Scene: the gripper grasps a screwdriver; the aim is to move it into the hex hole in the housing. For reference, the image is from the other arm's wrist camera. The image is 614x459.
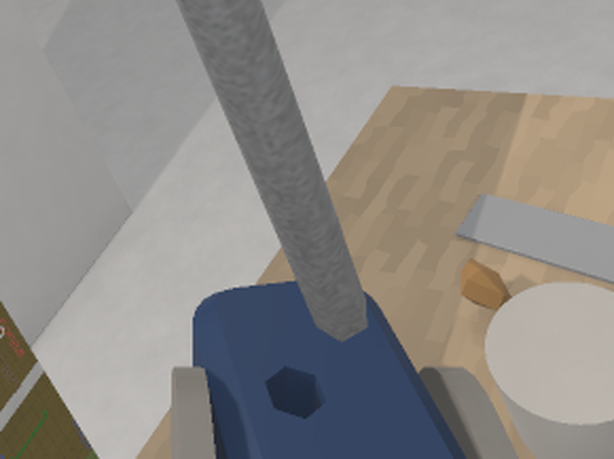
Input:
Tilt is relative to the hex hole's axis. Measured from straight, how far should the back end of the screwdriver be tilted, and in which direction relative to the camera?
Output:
22°, away from the camera
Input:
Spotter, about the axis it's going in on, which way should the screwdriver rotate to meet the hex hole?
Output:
Counterclockwise
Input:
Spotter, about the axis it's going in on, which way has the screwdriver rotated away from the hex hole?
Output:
Clockwise
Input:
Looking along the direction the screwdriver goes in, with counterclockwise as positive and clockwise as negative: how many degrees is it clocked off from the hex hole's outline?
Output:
-22°
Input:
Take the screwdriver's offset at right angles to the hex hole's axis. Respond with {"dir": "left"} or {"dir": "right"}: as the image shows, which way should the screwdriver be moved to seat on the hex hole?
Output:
{"dir": "left"}
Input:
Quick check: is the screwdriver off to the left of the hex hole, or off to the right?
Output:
It's off to the right.
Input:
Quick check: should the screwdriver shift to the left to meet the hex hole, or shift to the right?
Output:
It should shift to the left.
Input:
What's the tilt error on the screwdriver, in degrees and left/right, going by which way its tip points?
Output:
14° right
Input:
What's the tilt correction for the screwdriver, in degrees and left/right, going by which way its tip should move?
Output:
14° left
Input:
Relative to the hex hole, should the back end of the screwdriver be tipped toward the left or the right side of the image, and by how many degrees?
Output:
Toward the right side, 14 degrees
